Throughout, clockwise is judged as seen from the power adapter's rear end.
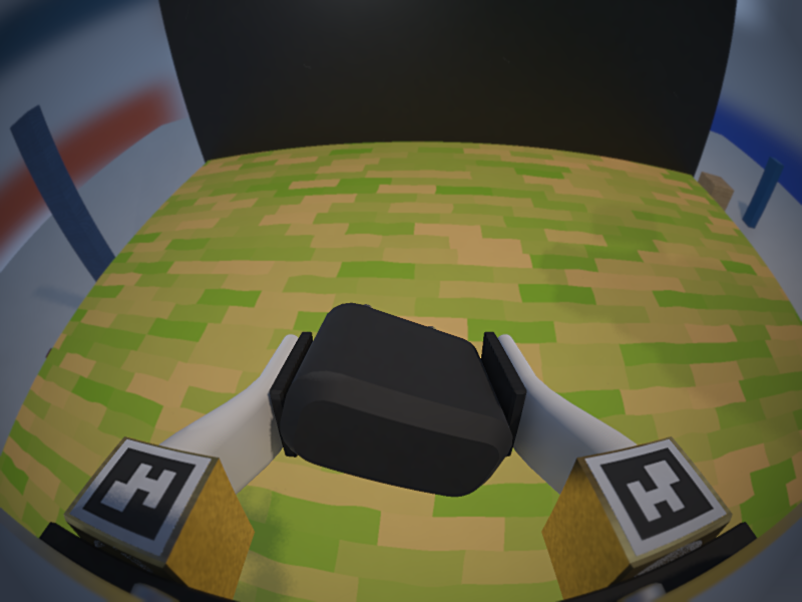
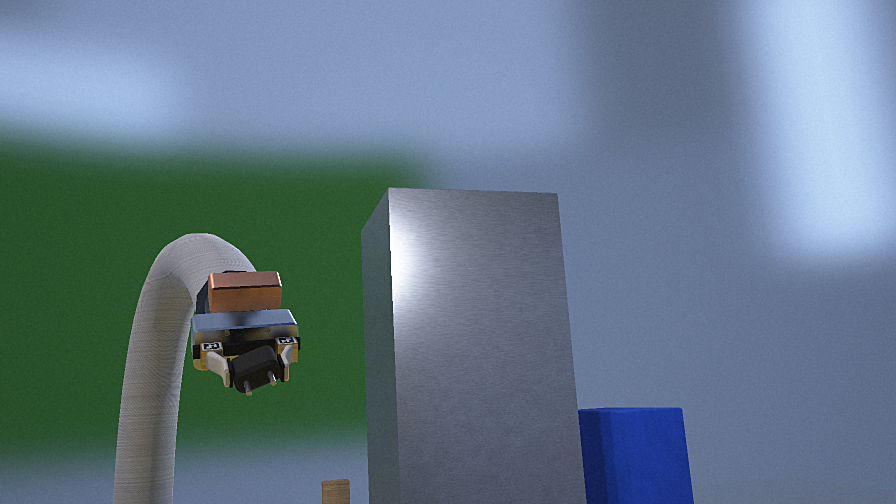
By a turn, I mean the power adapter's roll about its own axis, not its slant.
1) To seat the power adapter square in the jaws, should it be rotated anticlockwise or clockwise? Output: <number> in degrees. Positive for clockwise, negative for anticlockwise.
-19.9

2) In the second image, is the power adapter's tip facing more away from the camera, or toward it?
toward

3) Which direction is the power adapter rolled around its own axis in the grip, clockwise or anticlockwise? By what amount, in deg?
clockwise, 19.9°
